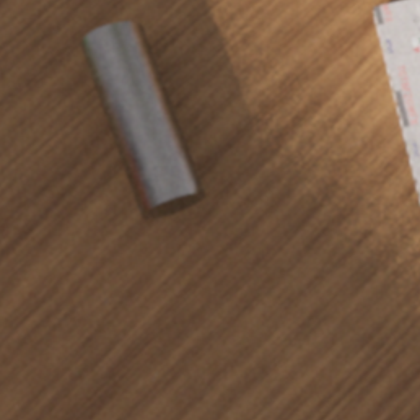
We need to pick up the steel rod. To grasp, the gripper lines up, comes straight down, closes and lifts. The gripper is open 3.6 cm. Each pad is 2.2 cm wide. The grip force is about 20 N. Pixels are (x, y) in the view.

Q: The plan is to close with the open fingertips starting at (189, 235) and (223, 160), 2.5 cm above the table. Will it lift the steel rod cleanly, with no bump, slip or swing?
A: No
